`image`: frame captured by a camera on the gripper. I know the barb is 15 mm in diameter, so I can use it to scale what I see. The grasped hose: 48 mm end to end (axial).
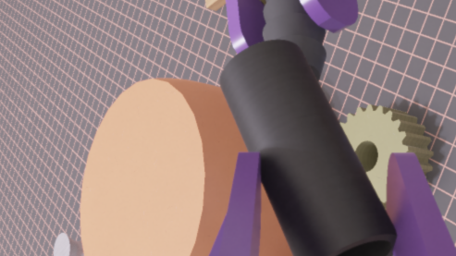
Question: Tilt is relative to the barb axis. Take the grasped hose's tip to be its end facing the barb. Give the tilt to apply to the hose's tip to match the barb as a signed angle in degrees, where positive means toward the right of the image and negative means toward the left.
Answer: +22°
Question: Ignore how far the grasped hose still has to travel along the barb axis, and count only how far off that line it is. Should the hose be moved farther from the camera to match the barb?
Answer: Yes
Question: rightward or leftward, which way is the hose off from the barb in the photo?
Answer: leftward
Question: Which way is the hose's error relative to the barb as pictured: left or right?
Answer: Left
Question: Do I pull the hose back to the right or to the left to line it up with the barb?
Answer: right
